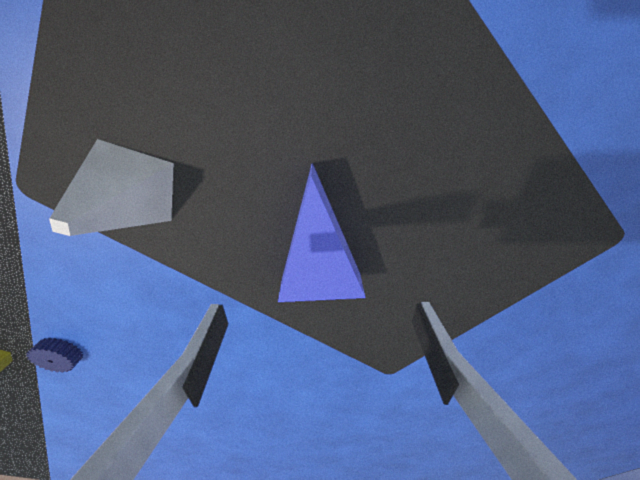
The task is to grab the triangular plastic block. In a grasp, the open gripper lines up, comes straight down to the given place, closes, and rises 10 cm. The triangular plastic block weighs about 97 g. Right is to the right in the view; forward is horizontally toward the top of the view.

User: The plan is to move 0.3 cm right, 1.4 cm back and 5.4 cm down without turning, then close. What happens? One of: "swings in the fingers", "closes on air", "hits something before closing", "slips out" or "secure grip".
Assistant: closes on air
